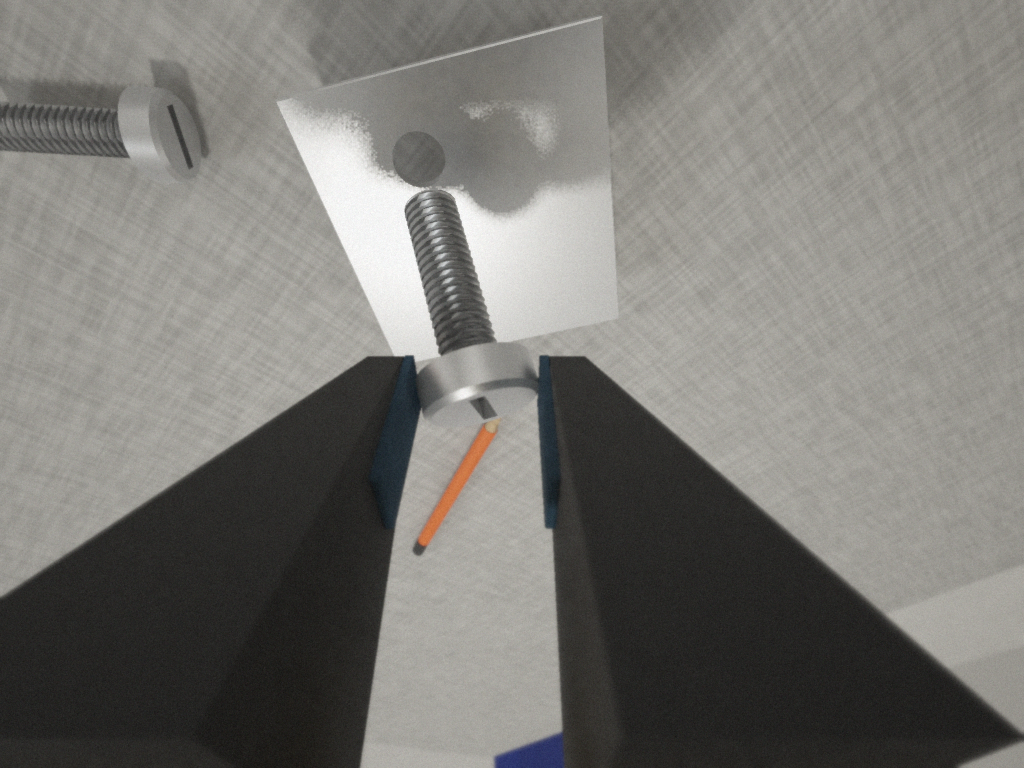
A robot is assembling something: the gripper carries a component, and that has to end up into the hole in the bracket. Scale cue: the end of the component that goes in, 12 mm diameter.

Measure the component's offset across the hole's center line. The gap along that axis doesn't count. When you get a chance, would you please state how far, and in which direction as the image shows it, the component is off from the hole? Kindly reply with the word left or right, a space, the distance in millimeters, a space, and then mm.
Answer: right 4.4 mm
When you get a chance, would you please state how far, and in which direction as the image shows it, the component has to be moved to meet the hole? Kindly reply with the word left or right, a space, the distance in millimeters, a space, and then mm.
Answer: left 4.4 mm
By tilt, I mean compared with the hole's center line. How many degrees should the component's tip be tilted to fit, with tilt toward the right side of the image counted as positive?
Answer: 20°
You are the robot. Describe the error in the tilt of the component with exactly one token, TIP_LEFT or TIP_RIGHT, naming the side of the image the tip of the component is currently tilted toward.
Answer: TIP_LEFT
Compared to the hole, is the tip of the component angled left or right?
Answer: Left.
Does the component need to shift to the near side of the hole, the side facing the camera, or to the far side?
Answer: near
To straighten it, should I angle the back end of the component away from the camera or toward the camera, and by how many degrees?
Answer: Toward the camera, 26 degrees
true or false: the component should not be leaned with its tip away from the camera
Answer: false
